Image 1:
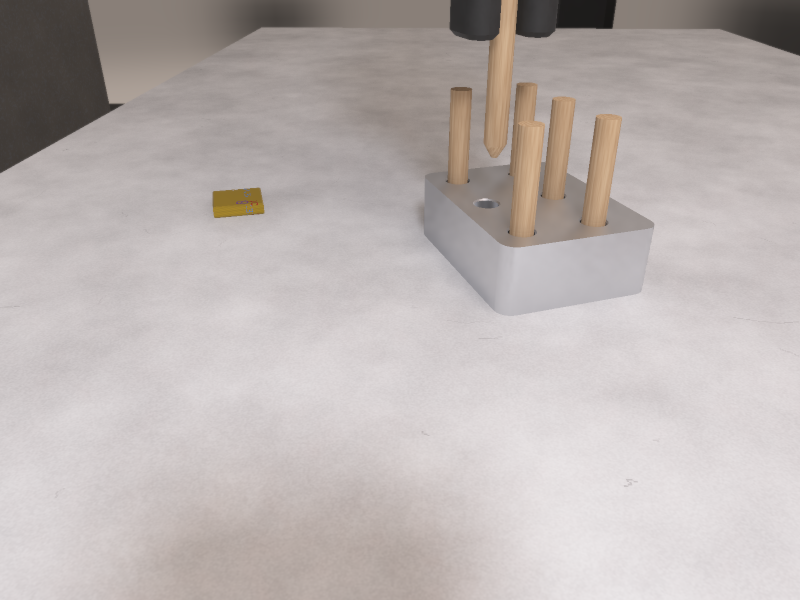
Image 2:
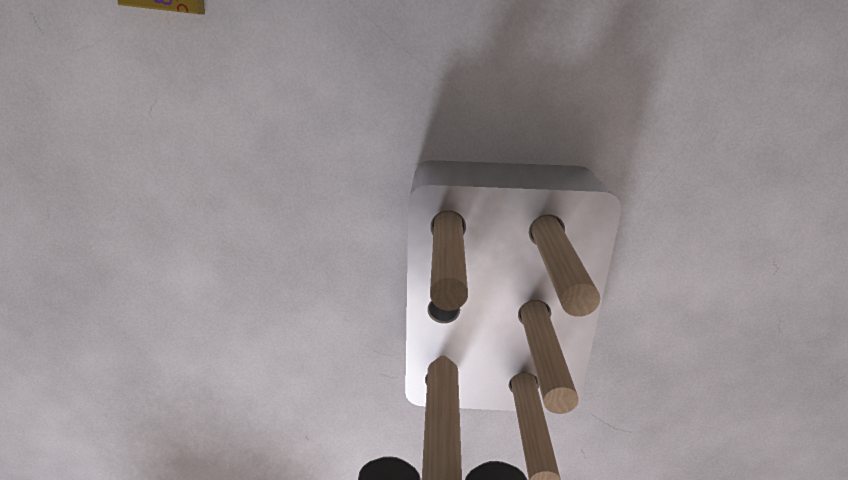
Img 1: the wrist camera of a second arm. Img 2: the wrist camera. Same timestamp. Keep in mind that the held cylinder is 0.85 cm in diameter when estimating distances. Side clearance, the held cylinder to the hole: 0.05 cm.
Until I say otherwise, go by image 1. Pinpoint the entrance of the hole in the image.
(486, 203)
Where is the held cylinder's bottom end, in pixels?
(494, 156)
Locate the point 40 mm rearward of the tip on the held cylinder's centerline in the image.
(502, 40)
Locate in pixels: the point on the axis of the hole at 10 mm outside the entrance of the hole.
(488, 178)
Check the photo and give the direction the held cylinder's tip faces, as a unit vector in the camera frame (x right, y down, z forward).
[0.00, 0.88, 0.48]
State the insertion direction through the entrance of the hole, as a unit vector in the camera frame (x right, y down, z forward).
[0.00, 0.88, 0.48]
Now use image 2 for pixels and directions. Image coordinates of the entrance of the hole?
(443, 309)
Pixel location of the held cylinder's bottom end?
(442, 358)
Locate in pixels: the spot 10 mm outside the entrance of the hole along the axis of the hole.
(443, 328)
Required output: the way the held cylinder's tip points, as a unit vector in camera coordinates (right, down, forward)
[0.04, -0.41, 0.91]
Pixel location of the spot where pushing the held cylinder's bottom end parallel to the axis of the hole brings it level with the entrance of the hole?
(443, 319)
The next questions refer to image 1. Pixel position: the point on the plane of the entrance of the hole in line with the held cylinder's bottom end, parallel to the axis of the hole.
(490, 206)
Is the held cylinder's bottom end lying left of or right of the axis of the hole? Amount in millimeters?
Right, 2 mm
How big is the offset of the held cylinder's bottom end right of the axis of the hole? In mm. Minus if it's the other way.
2
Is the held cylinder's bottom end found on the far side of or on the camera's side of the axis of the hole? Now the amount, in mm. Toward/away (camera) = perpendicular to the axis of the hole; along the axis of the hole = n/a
Camera's side, 3 mm
